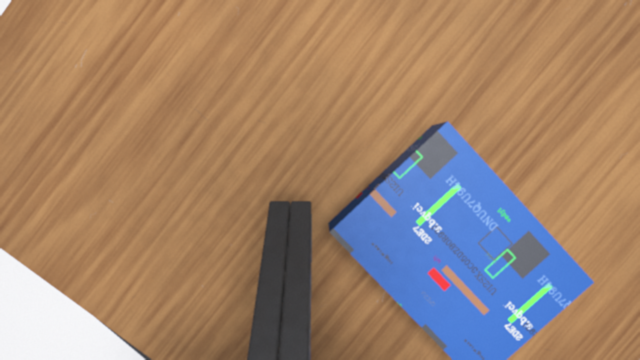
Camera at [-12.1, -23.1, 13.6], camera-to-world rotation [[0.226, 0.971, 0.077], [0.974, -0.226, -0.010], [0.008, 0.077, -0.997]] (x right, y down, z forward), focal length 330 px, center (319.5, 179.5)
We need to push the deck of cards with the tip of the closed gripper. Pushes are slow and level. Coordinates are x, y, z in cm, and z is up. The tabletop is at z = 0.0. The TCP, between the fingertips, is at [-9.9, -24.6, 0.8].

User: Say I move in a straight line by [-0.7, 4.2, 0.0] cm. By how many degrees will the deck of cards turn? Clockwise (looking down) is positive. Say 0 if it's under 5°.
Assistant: 22

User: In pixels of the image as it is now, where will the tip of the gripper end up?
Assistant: [391, 177]

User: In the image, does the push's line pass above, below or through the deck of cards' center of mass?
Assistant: Above it
